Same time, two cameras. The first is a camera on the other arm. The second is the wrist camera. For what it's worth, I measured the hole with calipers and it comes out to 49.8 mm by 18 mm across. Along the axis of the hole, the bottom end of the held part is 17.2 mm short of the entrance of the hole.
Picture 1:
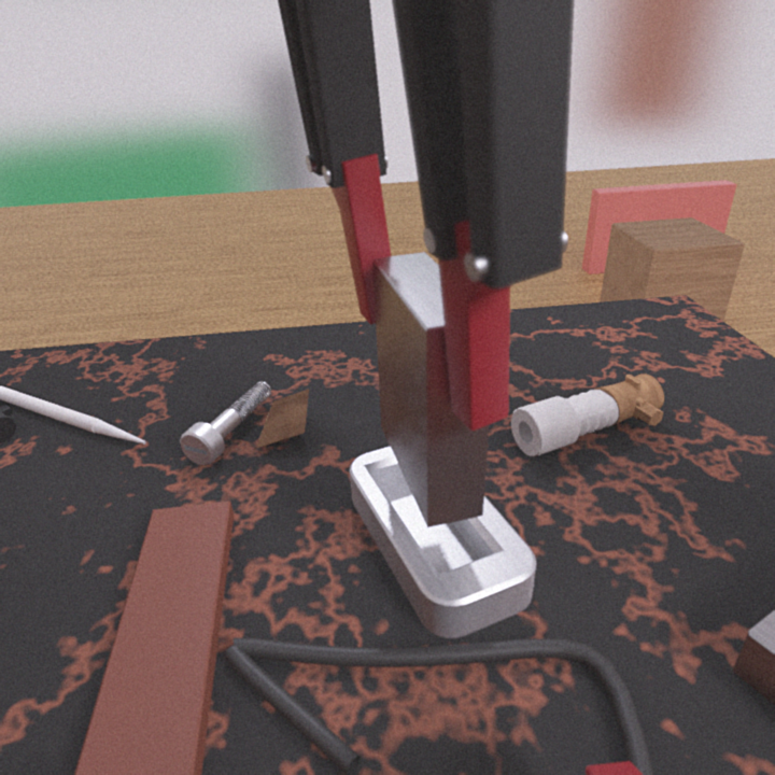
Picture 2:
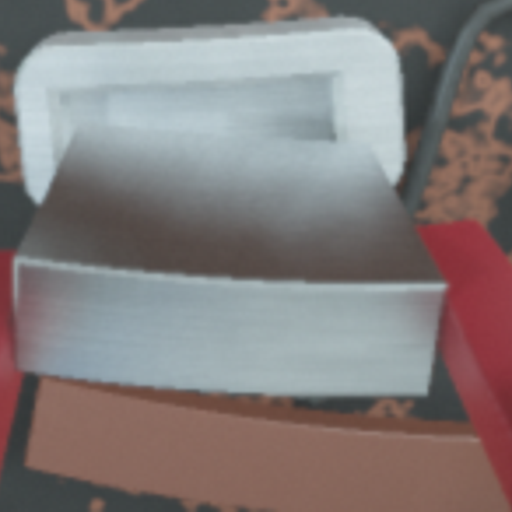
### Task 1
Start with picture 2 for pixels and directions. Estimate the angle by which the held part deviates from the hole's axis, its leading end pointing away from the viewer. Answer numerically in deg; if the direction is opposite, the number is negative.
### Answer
0
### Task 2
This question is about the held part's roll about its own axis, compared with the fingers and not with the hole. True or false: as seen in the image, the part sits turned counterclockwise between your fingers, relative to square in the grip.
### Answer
False
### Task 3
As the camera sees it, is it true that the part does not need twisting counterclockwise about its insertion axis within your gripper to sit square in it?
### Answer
No
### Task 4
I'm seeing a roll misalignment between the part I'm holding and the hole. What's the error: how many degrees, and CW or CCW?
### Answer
9° CW
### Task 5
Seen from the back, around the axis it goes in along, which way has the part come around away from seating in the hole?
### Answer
Clockwise
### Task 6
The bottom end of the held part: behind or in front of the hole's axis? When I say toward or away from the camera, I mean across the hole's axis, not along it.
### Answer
behind
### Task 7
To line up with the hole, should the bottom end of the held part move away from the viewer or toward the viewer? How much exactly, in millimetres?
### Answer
1.5 mm toward
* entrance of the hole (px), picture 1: [427, 503]
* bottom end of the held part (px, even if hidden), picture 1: [427, 468]
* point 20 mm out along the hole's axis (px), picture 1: [426, 452]
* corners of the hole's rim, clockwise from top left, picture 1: [370, 466], [417, 452], [495, 548], [438, 569]
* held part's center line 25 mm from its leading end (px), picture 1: [426, 395]
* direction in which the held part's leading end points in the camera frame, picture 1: [0.04, 0.86, 0.52]
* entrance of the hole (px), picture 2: [199, 138]
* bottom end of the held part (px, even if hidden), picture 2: [221, 176]
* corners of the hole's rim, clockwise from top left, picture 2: [57, 96], [333, 81], [339, 172], [67, 187]
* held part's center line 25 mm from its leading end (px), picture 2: [223, 234]
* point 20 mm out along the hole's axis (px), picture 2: [197, 173]
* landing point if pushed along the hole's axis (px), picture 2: [219, 145]
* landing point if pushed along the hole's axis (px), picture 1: [427, 512]
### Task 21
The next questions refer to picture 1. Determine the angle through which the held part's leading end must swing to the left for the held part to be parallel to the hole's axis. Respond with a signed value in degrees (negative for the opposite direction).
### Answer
0
